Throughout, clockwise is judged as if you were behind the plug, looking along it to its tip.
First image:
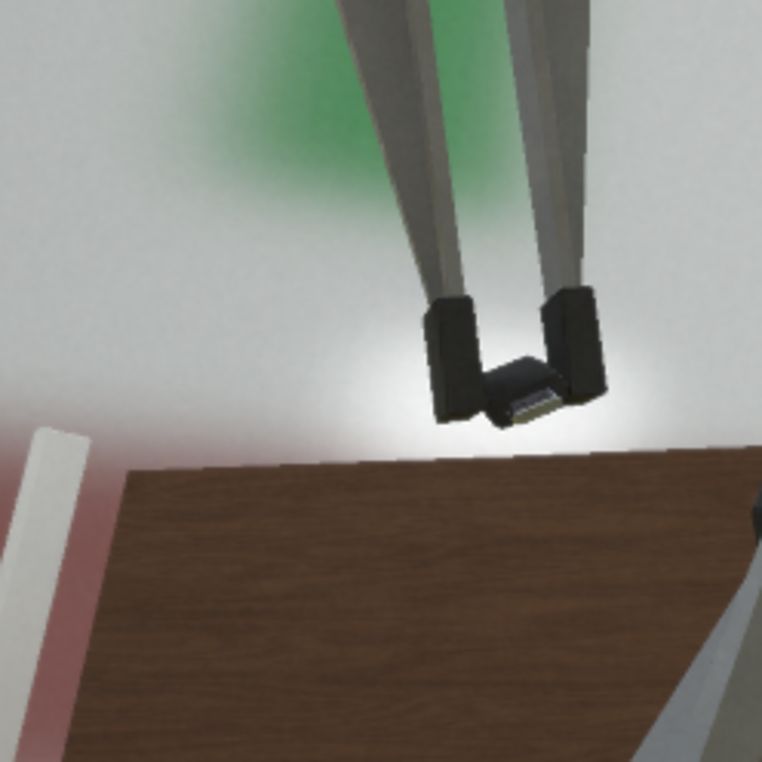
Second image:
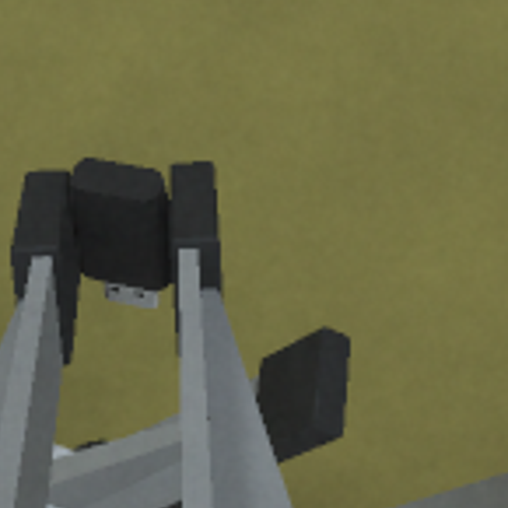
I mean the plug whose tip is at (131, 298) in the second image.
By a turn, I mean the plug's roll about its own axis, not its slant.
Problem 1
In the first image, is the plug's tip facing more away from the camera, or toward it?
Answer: toward
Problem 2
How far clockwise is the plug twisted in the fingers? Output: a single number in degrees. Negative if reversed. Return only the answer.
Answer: 17
